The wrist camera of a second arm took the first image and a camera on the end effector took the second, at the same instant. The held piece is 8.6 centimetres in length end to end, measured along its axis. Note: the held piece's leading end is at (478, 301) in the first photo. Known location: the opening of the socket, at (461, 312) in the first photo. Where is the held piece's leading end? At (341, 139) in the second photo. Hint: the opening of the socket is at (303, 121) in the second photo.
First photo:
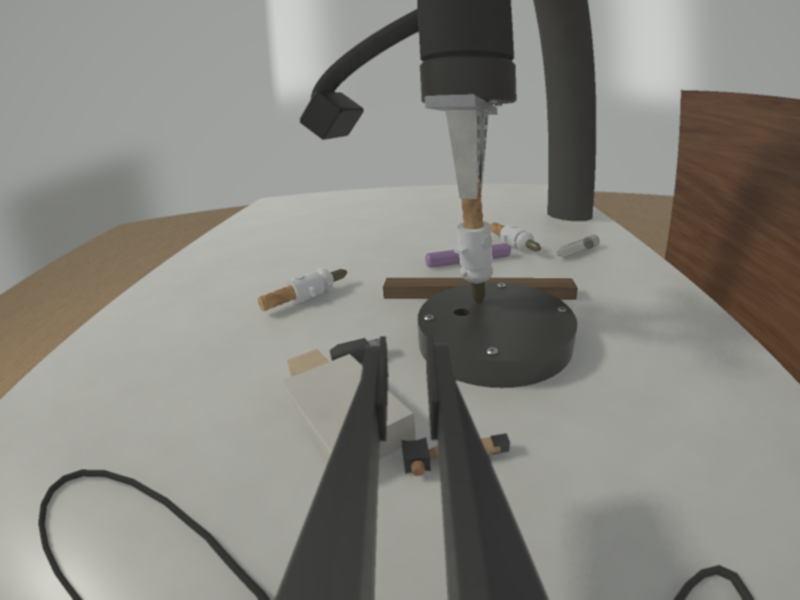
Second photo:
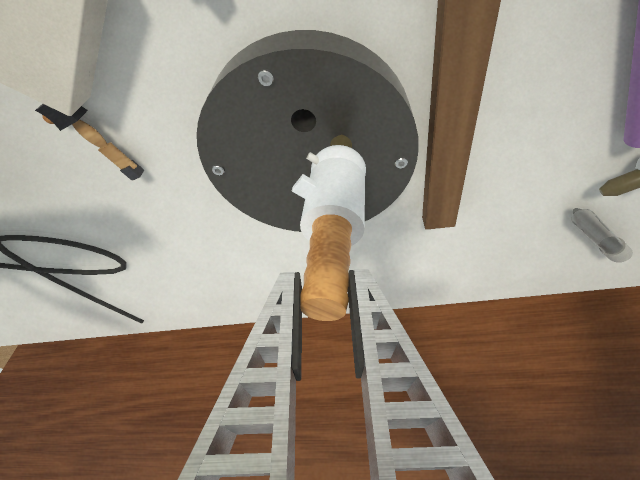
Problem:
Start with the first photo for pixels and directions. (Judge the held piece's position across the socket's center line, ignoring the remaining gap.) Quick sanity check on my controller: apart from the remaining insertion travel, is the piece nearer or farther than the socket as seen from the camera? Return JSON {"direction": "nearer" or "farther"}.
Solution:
{"direction": "farther"}

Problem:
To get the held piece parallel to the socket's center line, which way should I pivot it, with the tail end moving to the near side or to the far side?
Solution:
far side

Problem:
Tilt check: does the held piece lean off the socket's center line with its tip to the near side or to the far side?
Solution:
far side

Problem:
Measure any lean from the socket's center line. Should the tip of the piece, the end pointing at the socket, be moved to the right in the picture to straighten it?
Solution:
No

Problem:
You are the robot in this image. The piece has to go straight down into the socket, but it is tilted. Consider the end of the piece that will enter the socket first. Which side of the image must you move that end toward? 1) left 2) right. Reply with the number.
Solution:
1

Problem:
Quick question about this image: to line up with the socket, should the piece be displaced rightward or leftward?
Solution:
It should be displaced leftward.
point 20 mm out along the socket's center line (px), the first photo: (461, 284)
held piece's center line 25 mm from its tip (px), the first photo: (476, 269)
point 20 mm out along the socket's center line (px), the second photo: (300, 149)
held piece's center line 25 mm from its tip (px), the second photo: (338, 172)
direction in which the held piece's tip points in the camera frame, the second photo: [0.10, -0.73, 0.67]
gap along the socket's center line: 0 mm
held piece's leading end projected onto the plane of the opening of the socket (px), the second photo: (341, 138)
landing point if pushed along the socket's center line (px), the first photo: (478, 302)

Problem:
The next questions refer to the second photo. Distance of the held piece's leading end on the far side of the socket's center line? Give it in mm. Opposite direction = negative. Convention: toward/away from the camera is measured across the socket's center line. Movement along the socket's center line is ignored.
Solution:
8

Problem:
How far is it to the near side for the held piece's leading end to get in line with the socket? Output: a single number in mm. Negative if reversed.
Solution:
8
